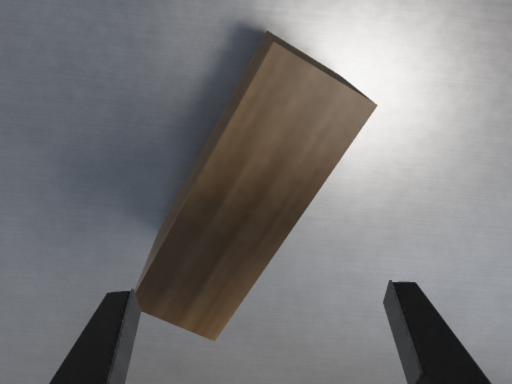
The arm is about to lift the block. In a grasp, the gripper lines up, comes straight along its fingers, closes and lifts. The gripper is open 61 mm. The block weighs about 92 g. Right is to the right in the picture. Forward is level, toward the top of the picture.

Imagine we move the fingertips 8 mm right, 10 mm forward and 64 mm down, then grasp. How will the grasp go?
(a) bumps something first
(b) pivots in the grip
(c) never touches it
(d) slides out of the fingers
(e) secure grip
a

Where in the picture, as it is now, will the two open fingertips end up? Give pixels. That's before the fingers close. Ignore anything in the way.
(199, 166) and (360, 160)

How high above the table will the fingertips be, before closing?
13 mm

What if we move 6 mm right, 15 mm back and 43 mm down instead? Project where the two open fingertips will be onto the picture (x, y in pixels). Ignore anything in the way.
(190, 252) and (360, 247)

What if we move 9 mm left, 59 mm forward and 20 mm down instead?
(91, 39) and (355, 29)
